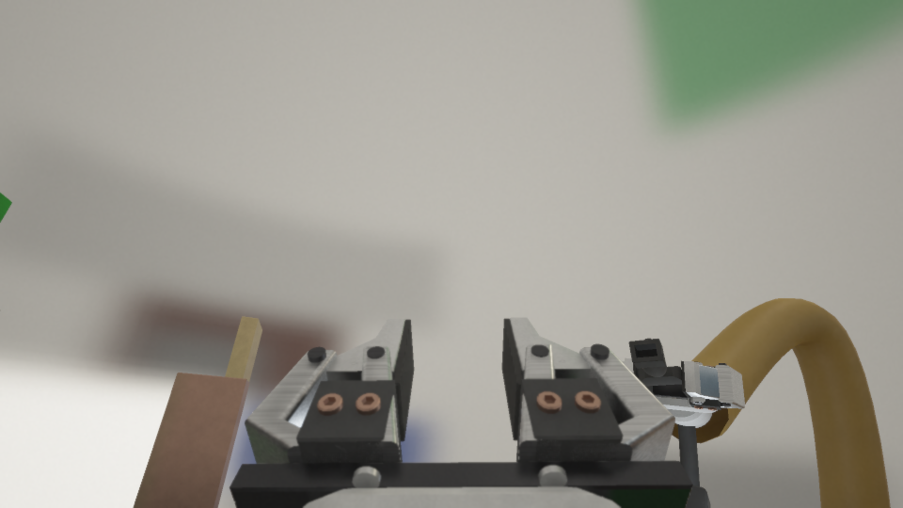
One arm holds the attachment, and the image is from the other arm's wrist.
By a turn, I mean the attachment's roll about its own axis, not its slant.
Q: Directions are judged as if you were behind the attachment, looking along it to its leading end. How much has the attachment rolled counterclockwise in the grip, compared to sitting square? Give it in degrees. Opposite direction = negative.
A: -9
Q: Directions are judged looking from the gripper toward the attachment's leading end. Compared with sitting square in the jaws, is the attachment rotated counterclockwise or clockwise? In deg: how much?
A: clockwise, 9°
